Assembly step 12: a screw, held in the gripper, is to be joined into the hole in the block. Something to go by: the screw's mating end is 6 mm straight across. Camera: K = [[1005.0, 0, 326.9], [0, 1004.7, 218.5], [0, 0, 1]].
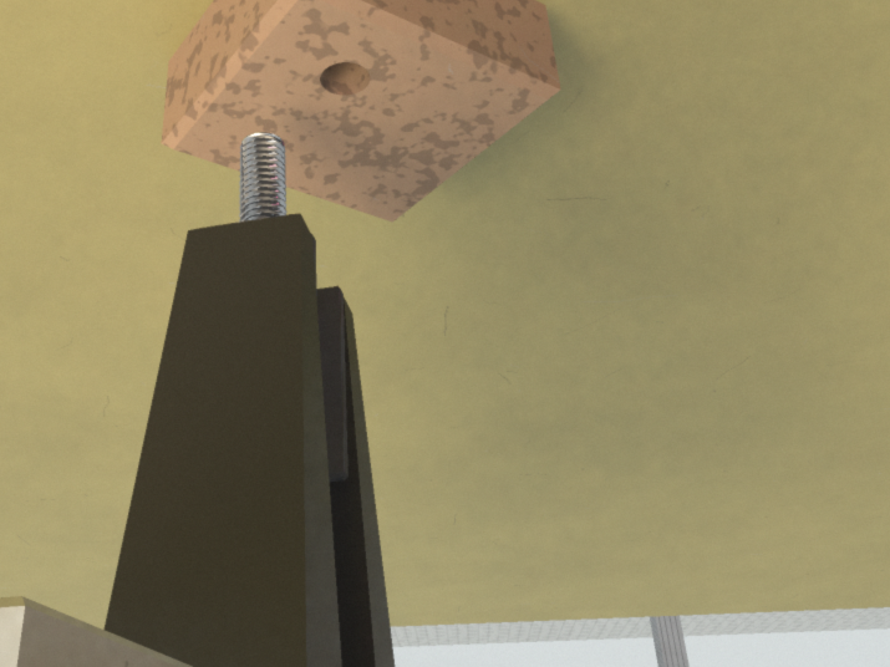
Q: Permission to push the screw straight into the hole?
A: No. Move the screw 11 mm right and 3 mm toward the camera. Then guide it straight in.
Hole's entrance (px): (345, 79)
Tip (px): (262, 144)
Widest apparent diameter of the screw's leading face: 44 px
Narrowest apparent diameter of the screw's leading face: 26 px
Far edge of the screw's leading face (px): (263, 157)
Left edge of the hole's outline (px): (320, 79)
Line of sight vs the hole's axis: 50°
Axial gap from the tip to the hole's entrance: 9 mm
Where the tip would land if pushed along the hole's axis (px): (264, 92)
